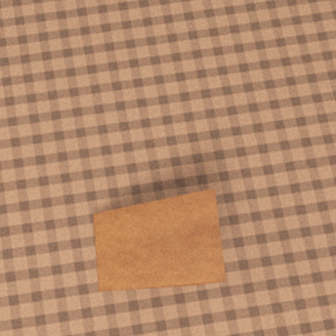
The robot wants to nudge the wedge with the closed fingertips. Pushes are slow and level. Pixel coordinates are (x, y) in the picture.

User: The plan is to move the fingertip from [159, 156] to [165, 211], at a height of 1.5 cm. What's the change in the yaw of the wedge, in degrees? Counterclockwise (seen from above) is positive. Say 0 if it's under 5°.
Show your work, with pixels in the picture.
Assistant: In the picture, it goes mostly down.
The center of mass is at [164, 245].
The push's line passes through the center of mass.
Pushing down, through the center of mass, slides it with almost no turn.
Answer: 0
